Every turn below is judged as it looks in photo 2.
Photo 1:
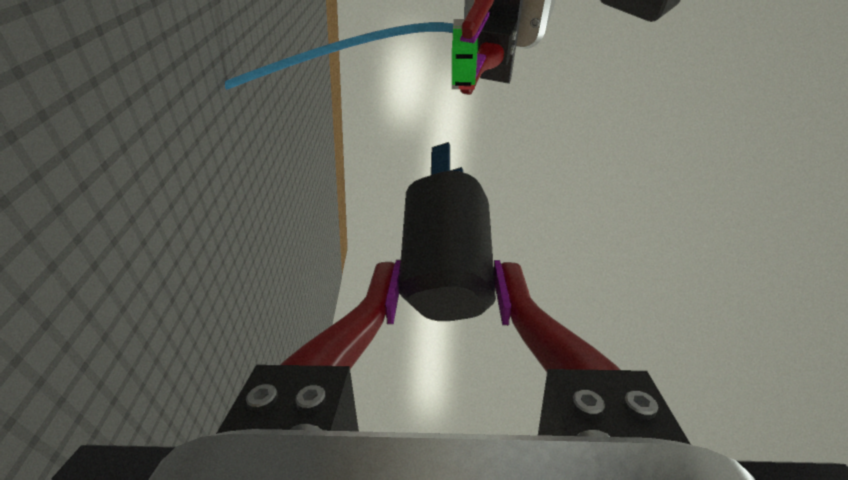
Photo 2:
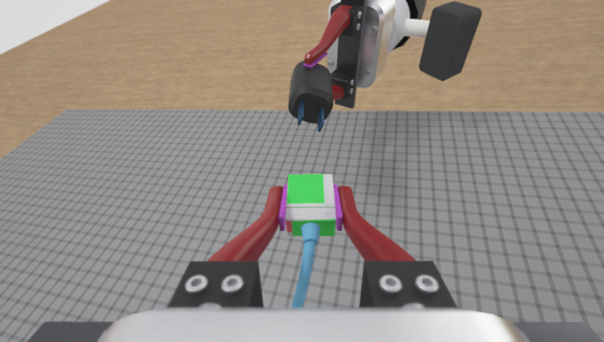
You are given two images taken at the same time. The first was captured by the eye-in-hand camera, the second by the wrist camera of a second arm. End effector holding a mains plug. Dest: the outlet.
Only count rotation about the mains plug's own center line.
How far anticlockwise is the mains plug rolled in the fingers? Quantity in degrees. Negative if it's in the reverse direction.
-22
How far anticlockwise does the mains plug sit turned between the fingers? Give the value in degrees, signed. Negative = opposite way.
-22
